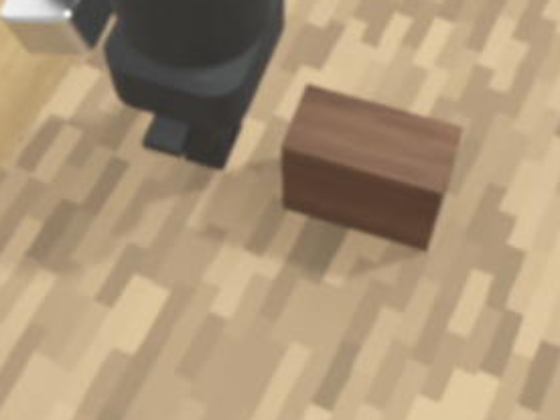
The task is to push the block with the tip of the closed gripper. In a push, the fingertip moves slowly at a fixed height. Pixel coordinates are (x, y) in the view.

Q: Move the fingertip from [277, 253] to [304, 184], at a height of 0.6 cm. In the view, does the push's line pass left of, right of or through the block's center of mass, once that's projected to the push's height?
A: Left of it

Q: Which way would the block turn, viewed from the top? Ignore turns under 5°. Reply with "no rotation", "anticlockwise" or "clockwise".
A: clockwise
